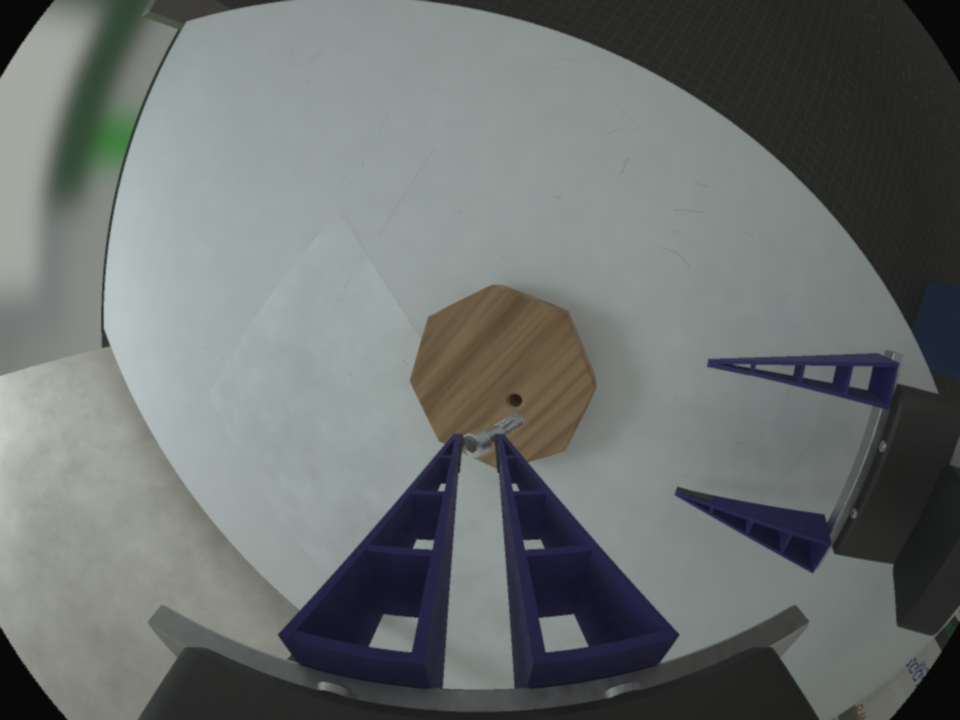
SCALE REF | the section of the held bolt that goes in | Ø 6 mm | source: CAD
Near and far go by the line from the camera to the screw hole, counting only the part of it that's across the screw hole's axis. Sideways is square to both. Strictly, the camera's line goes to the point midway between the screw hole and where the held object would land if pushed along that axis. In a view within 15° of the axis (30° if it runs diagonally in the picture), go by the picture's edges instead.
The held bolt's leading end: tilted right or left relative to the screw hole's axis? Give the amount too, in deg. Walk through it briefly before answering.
Leading end at (517, 420)
30 mm back along its center line: (471, 446)
If it were straight, that would be at (501, 453)
The difference has a component of 29.8 px left
At about 2.93 px/mm, that's 29.8 / 2.93 = 10.2 mm
Its tail end leans asin(10.2 / 30) = 20° that way, so its leading end points right
Answer: 20° right
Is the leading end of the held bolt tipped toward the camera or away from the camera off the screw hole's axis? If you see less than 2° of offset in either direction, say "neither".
toward
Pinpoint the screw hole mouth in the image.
(515, 401)
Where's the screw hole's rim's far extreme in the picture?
(512, 407)
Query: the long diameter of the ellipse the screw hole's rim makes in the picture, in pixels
14
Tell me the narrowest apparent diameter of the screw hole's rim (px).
13
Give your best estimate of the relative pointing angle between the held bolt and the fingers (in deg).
39
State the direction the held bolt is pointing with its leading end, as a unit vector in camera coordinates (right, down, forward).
[0.62, -0.16, 0.76]
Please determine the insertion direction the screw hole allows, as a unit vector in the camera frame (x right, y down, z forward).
[0.29, -0.19, 0.94]
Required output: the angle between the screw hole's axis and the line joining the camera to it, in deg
22
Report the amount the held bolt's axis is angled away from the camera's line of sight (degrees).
38
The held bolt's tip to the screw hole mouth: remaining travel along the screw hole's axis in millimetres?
20.9 mm
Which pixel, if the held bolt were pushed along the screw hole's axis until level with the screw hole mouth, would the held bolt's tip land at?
(526, 403)
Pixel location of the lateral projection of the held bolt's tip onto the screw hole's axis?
(505, 417)
